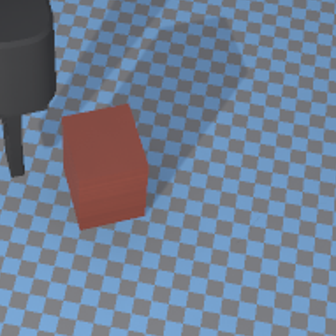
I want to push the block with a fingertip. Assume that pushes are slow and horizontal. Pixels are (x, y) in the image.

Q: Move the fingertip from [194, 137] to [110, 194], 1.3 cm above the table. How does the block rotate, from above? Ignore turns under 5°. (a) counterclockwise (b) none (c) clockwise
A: c
